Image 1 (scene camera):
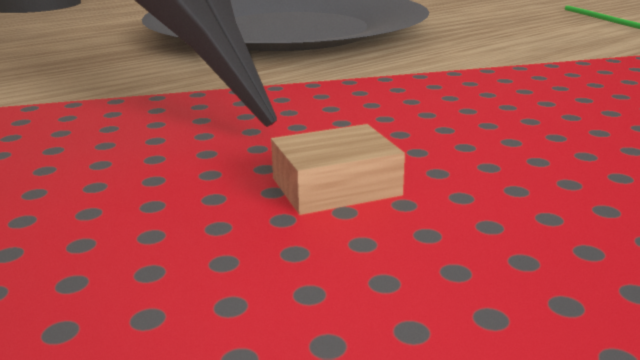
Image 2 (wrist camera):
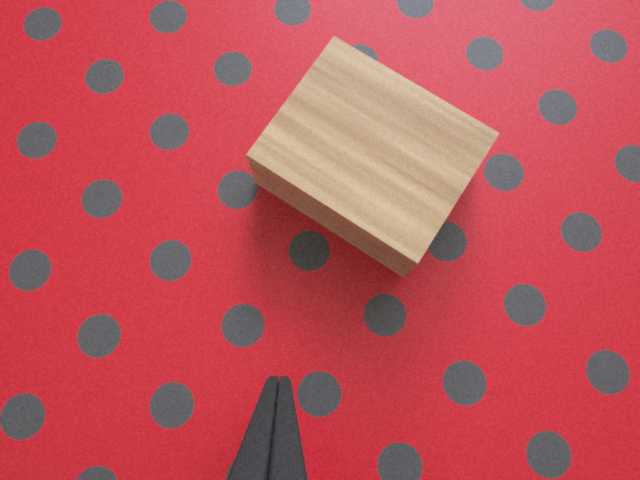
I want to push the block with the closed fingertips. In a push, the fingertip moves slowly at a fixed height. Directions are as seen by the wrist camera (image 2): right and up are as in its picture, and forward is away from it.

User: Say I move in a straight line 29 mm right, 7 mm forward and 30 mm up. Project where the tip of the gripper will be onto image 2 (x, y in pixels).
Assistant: (420, 234)

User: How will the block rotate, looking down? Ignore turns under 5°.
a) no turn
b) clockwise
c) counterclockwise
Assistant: c
